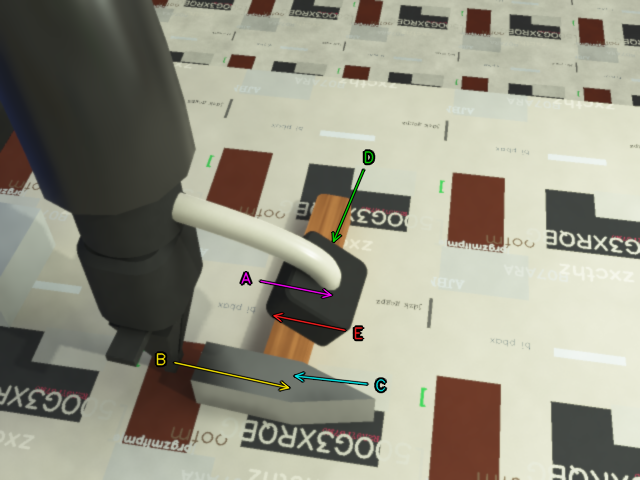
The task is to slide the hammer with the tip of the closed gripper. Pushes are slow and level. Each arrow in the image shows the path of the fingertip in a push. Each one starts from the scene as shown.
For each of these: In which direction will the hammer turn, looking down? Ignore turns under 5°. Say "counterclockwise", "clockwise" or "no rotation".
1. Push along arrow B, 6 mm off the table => no rotation
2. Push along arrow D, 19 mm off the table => no rotation
